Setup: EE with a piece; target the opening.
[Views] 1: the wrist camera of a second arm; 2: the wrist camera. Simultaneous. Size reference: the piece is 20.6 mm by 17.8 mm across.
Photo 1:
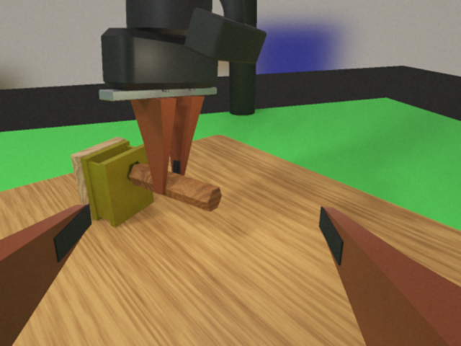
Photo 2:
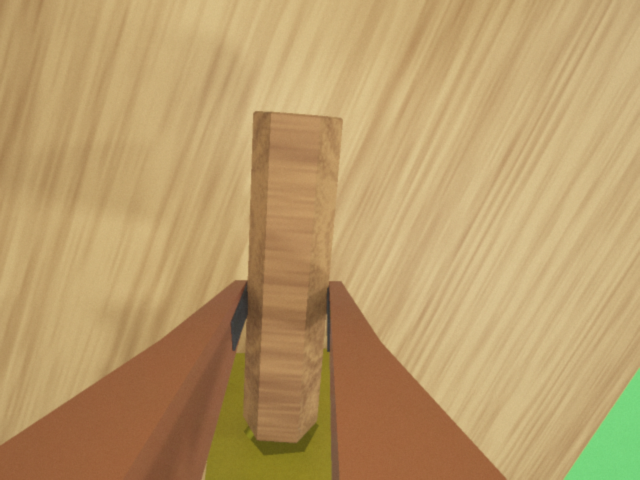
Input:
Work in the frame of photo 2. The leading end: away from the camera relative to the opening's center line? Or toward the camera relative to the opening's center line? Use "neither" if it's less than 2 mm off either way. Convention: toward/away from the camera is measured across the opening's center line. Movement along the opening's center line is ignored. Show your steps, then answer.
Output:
Photo 2: leading end at [280, 419], opening at [281, 428]
Photo 1: leading end at [137, 173], opening at [135, 172]
Let g be the gap along the axis, d the offset away from photo 2's camera, and s the offset to the right in photo 2
s ≈ -0.5 mm
In photo 2 it looks 2.3 mm out along the axis: 0.75 g + 0.66 d = 2.3
In photo 1 it looks 0.5 mm across the axis (down is positive): 0.88 d + 0.48 s = 0.5
Solving: g = 2.3 mm, d = 0.8 mm
Answer: neither

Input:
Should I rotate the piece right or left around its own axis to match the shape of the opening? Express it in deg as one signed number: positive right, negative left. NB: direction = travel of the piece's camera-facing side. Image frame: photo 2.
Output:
9

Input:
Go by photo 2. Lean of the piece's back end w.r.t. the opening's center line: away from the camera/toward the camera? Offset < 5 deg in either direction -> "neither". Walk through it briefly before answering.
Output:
If it were straight, the piece would be seen about 50° from end-on
It's seen about 52° from end-on
Its back end leans 52 - 50 = 2° away from the camera, so its leading end points toward the camera
Answer: neither

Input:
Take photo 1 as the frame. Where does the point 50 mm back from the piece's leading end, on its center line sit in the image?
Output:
[182, 188]

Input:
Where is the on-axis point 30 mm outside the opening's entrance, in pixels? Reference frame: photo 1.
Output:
[161, 179]

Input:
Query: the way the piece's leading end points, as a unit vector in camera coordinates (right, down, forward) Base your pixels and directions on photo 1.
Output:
[-0.85, -0.24, 0.46]

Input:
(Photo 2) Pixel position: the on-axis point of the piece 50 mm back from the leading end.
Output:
[290, 248]

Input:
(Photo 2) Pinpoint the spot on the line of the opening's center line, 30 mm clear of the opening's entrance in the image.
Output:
[283, 332]

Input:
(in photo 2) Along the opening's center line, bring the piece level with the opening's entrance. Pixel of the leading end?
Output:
[279, 426]

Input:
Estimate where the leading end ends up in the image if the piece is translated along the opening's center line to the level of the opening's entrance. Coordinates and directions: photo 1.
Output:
[135, 173]

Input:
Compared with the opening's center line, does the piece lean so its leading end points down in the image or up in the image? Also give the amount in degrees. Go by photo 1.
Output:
up, 3 deg

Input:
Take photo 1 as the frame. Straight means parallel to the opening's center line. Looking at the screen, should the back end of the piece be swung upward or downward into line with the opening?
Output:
upward
